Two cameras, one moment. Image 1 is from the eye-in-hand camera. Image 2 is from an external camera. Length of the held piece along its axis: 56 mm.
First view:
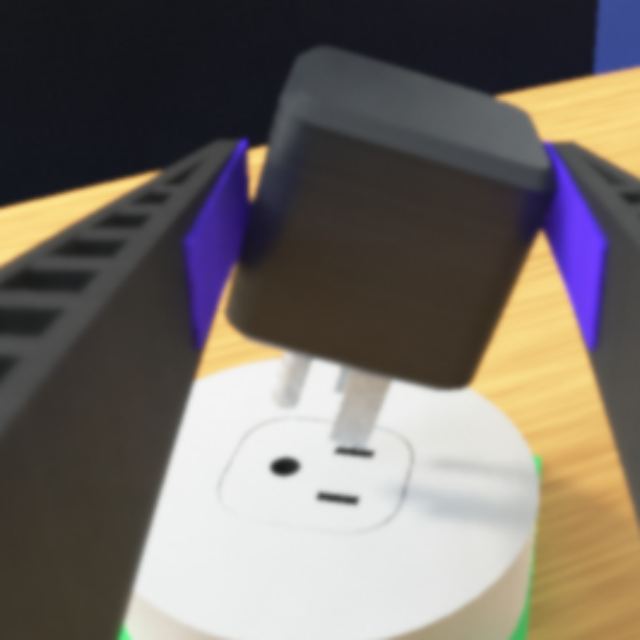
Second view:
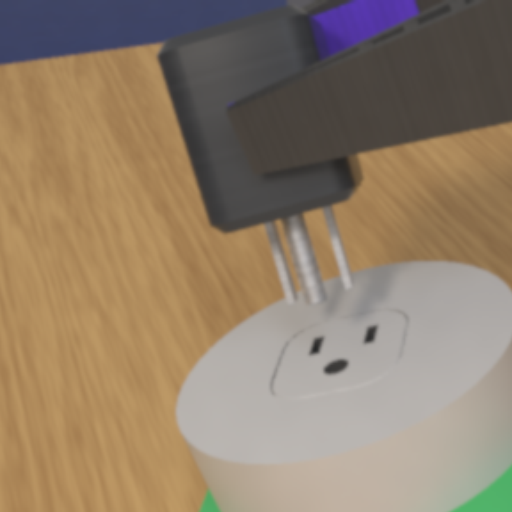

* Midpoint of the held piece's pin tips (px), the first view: (318, 411)
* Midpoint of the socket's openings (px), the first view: (317, 471)
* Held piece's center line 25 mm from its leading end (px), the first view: (361, 288)
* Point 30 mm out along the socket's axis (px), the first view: (307, 324)
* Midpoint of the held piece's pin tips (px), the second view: (319, 299)
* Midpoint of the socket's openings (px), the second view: (340, 352)
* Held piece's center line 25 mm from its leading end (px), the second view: (285, 182)
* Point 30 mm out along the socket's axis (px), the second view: (292, 229)
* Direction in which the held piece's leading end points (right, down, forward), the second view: [0.26, 0.93, 0.26]
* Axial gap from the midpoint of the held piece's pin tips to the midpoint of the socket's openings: 1.31 cm
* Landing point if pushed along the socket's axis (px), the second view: (339, 350)
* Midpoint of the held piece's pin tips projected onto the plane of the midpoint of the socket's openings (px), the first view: (322, 471)

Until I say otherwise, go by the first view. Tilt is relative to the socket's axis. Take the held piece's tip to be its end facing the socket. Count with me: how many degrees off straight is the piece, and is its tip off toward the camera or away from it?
5 degrees, away from the camera.

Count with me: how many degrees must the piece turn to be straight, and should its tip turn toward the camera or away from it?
5 degrees, toward the camera.

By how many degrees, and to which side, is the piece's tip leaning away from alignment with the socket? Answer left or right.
18 degrees, left

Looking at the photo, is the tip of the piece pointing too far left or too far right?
It's pointing too far left.

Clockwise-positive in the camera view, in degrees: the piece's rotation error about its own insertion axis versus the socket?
-10°

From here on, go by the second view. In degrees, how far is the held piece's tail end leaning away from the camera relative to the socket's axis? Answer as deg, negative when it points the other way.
18
